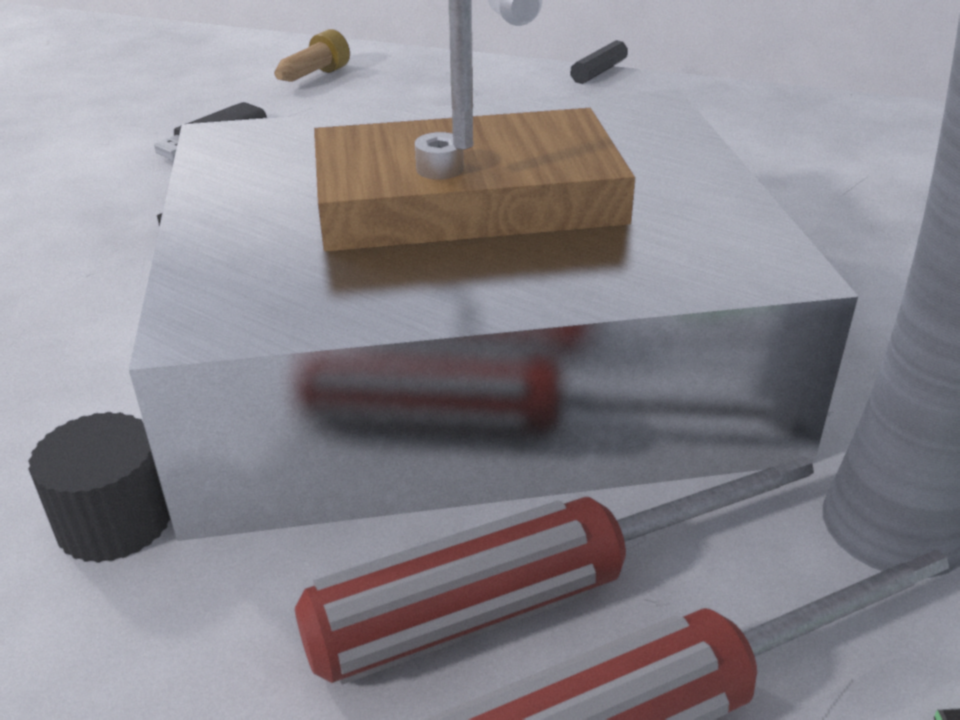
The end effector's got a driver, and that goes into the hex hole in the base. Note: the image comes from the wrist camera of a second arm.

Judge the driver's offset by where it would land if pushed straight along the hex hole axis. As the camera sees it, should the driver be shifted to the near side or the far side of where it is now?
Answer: the far side
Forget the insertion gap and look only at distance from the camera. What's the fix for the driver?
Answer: Move it away from the camera.
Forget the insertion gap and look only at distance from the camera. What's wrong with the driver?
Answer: Too close to the camera.
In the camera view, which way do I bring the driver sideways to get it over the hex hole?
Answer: To the left
